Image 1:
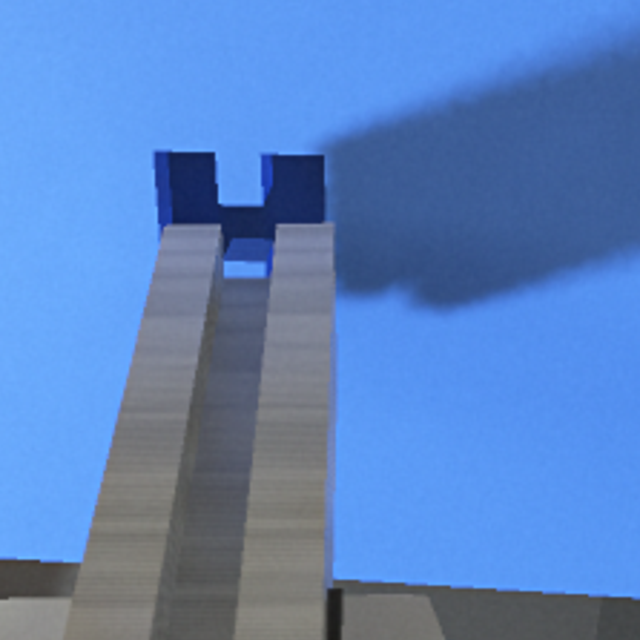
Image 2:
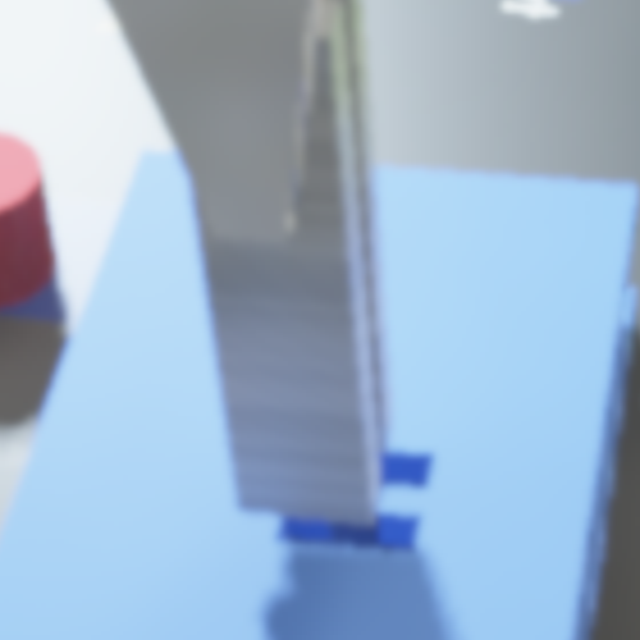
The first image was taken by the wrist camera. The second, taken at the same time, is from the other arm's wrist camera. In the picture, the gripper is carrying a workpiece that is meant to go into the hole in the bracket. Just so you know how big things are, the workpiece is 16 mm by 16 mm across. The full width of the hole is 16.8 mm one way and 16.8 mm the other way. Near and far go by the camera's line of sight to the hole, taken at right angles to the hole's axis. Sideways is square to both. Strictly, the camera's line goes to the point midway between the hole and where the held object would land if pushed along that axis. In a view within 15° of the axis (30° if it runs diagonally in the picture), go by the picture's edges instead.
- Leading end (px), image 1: (252, 302)
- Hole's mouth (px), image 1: (242, 233)
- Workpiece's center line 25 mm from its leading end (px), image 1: (237, 425)
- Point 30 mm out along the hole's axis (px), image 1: (176, 376)
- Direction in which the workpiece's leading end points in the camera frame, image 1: [0.03, -0.48, 0.87]
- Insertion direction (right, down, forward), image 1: [0.16, -0.50, 0.85]
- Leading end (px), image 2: (317, 464)
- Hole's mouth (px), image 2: (356, 496)
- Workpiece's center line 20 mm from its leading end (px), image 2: (305, 356)
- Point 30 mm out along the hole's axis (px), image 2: (341, 312)
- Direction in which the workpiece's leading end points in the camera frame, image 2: [-0.07, 0.62, 0.78]
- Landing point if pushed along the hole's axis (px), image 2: (320, 507)
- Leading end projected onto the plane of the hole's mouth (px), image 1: (265, 270)
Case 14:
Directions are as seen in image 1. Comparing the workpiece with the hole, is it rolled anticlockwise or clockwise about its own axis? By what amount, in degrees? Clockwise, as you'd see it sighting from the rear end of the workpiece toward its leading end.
0°
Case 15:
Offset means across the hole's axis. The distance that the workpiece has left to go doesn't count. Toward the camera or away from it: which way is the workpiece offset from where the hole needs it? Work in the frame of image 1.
Away
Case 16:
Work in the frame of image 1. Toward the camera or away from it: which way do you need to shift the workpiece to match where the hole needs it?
Toward
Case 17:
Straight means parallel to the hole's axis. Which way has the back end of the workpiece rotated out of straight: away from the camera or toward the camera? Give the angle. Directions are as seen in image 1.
Toward the camera, 4°
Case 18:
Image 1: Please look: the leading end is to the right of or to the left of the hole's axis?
Right
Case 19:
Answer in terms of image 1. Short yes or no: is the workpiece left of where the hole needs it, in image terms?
No
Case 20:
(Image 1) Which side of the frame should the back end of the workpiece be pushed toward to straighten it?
Left
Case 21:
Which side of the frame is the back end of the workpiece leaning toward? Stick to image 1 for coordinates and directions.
Right
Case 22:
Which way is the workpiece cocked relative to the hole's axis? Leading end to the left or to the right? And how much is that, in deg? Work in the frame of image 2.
Right, 1°
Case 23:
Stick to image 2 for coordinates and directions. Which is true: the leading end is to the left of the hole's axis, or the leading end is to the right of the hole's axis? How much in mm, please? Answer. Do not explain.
Left, 4.3 mm
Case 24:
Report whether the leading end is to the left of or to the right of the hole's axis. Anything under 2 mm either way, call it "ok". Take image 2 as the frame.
Left
